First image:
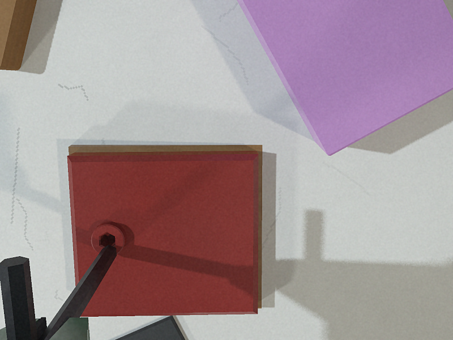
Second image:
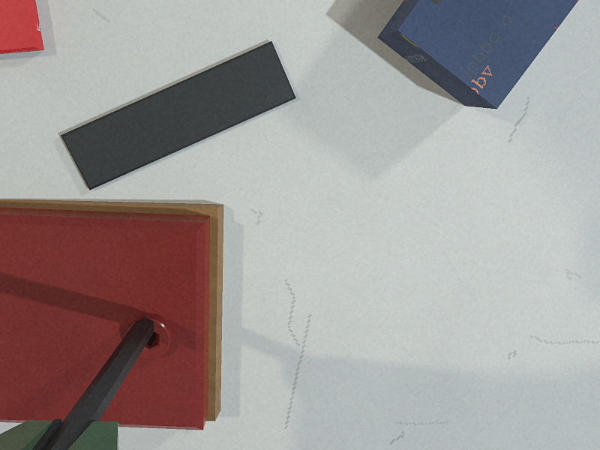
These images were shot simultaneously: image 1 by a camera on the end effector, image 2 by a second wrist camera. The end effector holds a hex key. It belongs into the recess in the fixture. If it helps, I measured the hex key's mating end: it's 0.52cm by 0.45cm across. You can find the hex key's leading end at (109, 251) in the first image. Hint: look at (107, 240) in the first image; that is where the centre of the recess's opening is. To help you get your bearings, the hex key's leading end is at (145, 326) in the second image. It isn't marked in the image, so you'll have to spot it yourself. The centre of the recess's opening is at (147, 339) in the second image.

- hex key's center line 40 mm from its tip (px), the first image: (72, 309)
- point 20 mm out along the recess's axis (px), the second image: (125, 375)
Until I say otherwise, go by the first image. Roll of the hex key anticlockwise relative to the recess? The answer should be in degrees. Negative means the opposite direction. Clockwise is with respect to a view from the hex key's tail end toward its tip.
1
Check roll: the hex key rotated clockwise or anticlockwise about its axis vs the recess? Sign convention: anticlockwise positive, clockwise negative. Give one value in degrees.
1
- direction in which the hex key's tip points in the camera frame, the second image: [-0.01, -0.19, 0.98]
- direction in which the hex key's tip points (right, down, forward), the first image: [-0.01, -0.19, 0.98]
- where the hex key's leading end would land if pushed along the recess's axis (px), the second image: (145, 325)
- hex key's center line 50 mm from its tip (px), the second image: (76, 428)
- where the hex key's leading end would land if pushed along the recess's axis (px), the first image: (110, 251)
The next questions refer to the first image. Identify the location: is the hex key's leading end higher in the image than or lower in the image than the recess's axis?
lower
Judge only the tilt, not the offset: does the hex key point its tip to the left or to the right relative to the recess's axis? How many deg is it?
right, 1 deg
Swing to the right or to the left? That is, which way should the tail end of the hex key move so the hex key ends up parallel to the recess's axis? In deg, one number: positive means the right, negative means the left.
1
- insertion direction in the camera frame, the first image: [-0.02, -0.17, 0.99]
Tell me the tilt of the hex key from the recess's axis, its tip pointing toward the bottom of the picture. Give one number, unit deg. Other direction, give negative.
-1
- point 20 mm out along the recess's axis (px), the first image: (91, 263)
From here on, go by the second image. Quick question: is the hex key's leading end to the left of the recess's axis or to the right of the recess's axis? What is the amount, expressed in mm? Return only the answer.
0 mm
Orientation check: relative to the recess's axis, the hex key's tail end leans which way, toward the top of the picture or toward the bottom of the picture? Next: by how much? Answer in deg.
up, 1 deg
